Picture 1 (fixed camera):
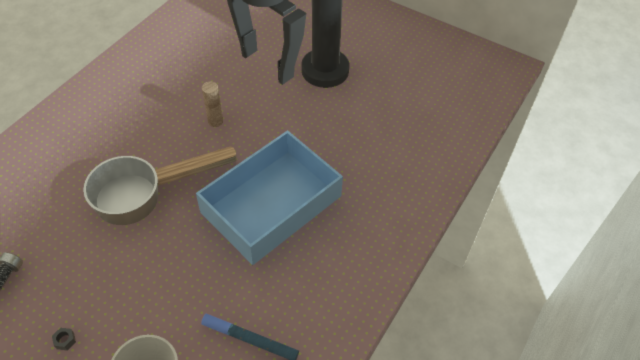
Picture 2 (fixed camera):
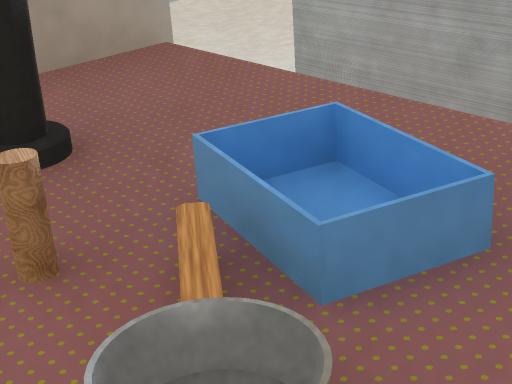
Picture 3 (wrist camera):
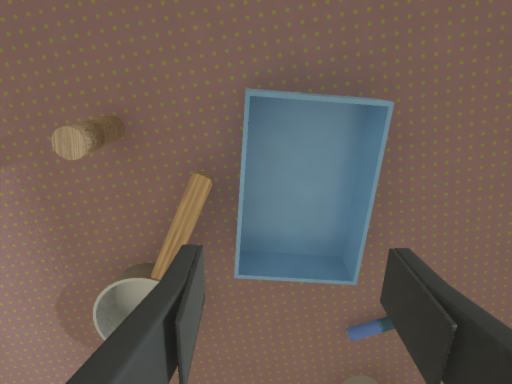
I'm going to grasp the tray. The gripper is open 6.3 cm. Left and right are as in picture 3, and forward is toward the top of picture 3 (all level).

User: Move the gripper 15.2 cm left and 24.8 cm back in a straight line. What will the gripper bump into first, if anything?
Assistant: Nothing
